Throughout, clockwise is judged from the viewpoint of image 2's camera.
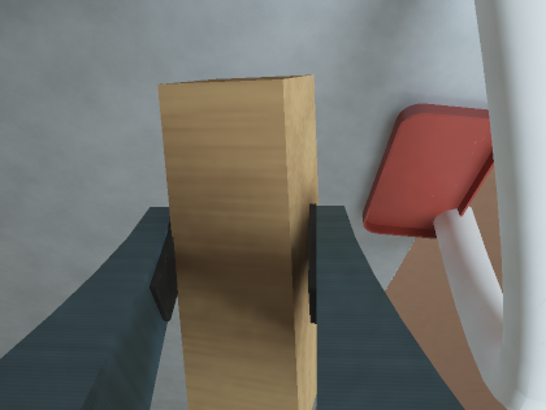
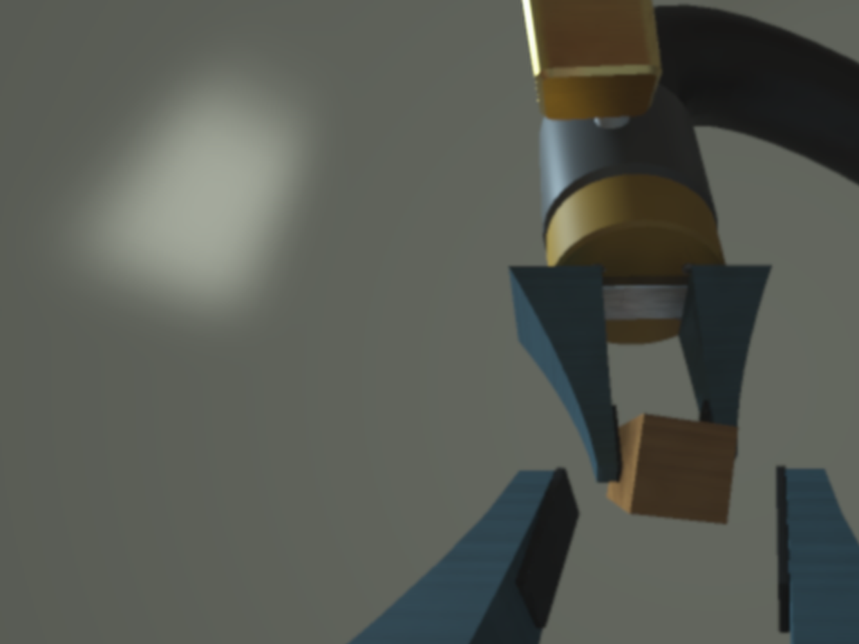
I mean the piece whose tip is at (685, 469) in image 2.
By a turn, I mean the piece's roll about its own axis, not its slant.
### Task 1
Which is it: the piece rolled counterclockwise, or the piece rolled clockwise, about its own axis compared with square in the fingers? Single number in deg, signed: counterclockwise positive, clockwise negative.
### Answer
-12
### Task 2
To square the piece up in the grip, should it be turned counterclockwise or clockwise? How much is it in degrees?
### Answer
Counterclockwise, 12 degrees
